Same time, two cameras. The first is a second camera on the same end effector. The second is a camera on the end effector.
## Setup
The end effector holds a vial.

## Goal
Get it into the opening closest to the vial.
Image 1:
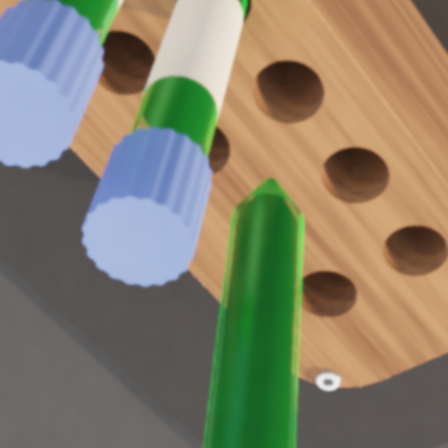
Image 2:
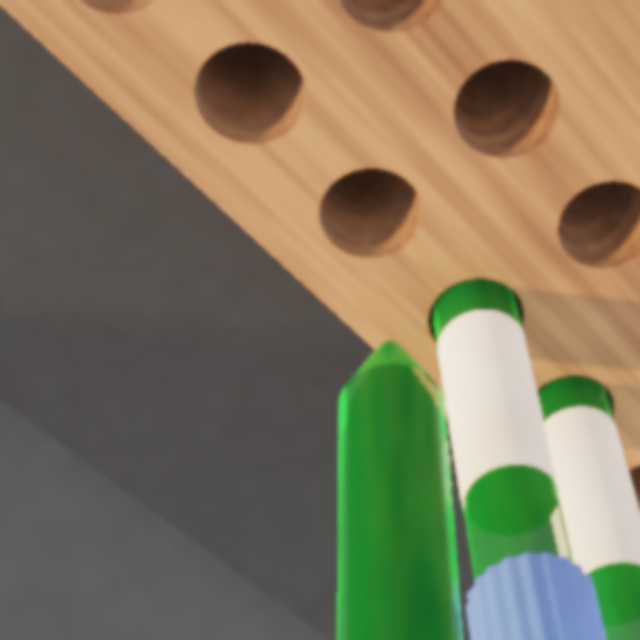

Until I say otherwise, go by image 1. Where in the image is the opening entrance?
(288, 92)
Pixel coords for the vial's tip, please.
(270, 184)
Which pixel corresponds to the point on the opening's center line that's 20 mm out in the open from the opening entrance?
(274, 176)
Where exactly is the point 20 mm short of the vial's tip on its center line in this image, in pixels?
(261, 295)
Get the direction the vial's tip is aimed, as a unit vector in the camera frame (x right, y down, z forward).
[0.07, -0.67, 0.74]
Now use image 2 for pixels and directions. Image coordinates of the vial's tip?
(390, 350)
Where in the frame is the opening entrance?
(370, 214)
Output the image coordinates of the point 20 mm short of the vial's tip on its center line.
(395, 510)
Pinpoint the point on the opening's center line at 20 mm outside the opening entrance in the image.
(385, 340)
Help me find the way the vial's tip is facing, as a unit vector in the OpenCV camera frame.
[-0.07, -0.66, 0.75]
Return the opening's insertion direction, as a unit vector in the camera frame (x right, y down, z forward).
[-0.12, -0.67, 0.73]
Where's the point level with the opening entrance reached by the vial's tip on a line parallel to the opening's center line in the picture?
(373, 212)
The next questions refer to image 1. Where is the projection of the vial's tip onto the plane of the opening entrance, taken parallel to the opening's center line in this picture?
(286, 93)
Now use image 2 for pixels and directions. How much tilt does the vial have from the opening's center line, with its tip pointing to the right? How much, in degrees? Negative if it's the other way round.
3
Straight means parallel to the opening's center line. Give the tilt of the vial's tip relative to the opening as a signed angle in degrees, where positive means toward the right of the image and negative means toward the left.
+3°
